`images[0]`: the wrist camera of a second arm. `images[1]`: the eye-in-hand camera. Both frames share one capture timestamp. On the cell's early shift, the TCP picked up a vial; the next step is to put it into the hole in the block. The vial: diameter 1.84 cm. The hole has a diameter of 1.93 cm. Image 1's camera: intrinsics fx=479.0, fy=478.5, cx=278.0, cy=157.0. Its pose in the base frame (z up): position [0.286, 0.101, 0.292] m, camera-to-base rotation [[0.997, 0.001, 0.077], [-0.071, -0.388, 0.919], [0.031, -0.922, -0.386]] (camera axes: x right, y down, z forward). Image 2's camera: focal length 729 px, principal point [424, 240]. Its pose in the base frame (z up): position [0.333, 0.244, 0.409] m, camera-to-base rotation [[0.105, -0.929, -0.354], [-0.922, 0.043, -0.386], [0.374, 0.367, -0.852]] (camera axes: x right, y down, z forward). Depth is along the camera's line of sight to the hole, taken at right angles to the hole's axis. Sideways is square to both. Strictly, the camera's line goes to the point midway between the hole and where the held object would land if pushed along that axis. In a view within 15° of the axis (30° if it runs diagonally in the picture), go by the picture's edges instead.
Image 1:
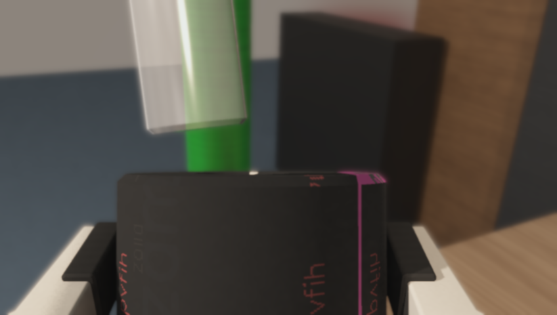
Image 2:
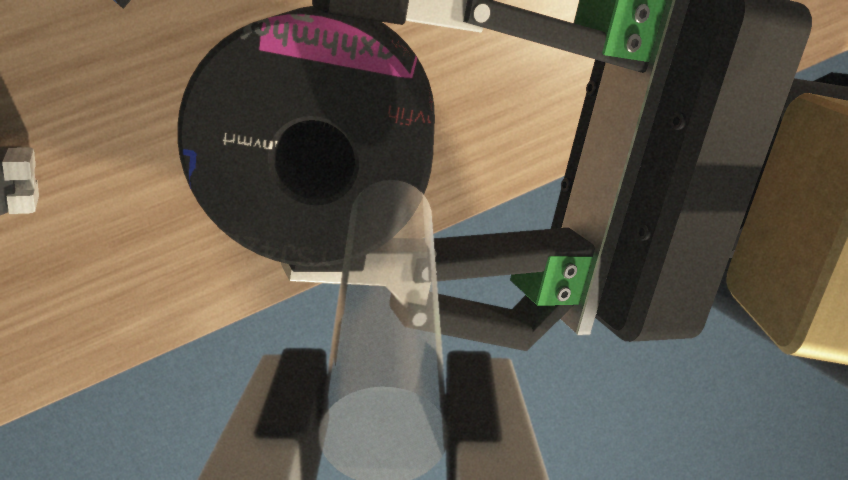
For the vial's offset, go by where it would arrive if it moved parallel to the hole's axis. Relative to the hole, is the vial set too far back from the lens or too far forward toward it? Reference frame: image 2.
Too far back from the lens, 2.2 mm.
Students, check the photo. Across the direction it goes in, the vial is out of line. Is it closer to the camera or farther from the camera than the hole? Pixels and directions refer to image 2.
Farther
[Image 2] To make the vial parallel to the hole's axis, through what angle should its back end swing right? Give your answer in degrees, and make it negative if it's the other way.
-5.4
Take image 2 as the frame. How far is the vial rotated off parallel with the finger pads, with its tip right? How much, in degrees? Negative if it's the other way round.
-2.0
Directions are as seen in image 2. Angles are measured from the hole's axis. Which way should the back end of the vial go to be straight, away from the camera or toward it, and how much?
Toward the camera, 5.8 degrees.
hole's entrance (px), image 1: [242, 173]
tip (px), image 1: [198, 129]
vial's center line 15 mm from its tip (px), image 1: [188, 48]
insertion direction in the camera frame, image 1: [0.00, 1.00, -0.01]
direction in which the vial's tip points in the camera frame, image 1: [0.12, 0.99, 0.06]
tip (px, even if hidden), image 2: [391, 215]
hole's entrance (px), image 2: [313, 161]
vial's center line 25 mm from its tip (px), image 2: [389, 271]
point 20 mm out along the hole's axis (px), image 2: [297, 185]
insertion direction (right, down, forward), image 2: [0.02, -0.35, 0.93]
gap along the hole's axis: 8.6 mm
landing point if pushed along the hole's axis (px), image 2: [393, 203]
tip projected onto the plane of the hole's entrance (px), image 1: [198, 175]
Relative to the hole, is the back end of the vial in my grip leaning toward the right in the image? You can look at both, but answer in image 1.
No
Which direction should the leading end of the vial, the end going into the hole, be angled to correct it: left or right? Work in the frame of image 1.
left
